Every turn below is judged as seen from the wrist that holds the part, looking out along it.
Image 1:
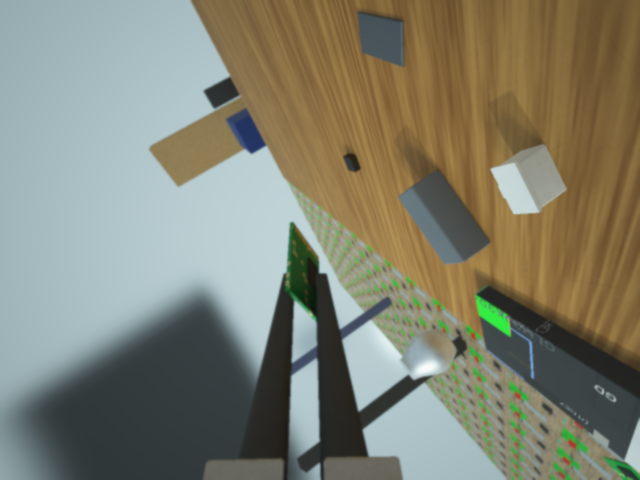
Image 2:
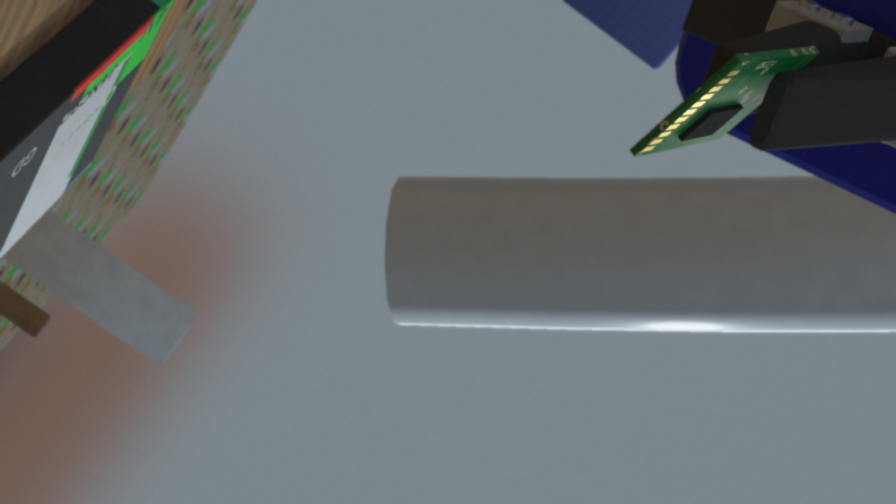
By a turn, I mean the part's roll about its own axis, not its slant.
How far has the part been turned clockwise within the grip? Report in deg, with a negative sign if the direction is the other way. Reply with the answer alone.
-27.8
